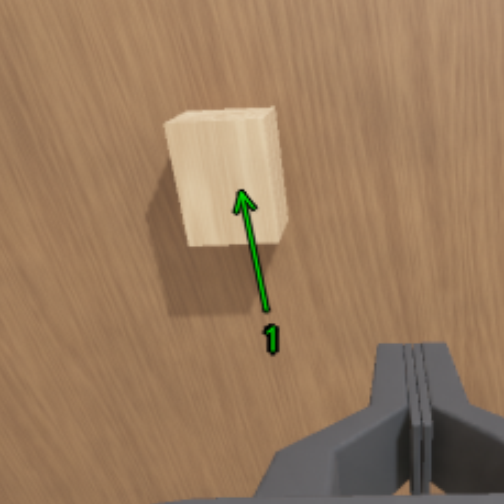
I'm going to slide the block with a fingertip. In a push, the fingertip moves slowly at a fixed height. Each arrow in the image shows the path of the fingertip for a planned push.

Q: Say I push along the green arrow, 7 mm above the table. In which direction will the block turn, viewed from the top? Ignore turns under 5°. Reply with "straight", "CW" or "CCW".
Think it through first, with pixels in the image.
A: The push goes from (266, 310) to (241, 192).
In the image, it goes mostly up.
The center of mass is at (232, 176). Projected to the push's height, it's at (235, 172).
The push's line passes through the center of mass.
Pushing up, through the center of mass, slides it with almost no turn.
Answer: straight
